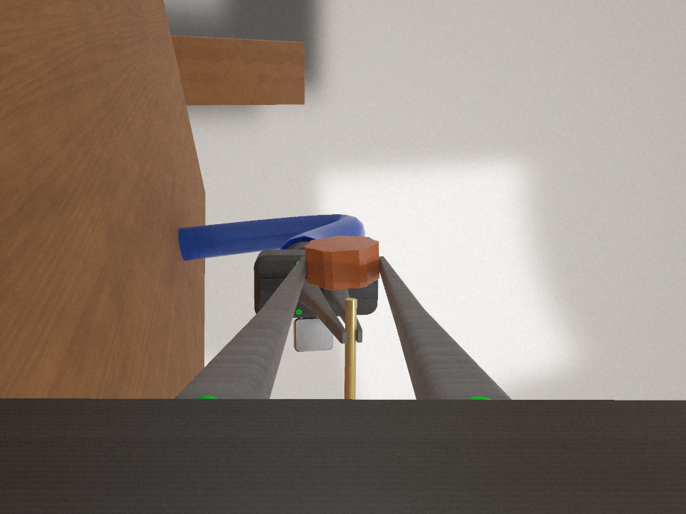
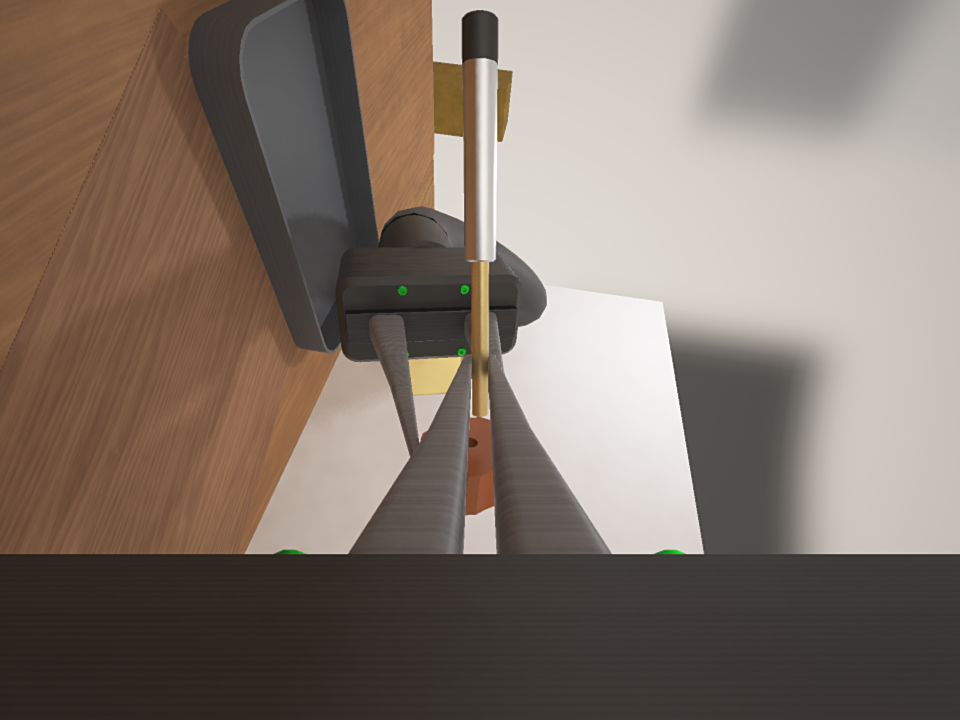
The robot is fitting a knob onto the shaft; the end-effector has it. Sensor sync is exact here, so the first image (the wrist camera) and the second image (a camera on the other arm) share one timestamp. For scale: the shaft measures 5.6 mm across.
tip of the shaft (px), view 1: (351, 299)
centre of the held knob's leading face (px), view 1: (343, 277)
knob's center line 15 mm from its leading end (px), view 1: (341, 247)
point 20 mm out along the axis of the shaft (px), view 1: (351, 257)
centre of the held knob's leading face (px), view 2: (469, 442)
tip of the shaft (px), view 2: (479, 413)
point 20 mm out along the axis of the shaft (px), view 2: (479, 464)
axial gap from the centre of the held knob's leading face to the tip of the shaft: 10.5 mm
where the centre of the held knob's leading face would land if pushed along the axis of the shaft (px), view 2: (469, 415)
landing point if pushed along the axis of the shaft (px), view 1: (343, 299)
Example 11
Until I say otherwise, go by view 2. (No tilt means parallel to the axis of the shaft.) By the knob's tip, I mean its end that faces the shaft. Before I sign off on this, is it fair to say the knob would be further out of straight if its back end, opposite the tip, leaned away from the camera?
Yes
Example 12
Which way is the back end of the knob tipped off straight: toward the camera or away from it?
The back end is tipped away from the camera.
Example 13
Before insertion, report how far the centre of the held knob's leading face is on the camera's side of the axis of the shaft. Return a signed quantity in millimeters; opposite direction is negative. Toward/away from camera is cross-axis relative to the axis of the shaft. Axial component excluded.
+1.1
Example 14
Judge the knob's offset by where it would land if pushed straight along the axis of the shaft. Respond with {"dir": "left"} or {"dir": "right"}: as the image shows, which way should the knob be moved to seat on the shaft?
{"dir": "right"}
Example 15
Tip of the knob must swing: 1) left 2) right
1
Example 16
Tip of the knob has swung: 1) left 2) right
2
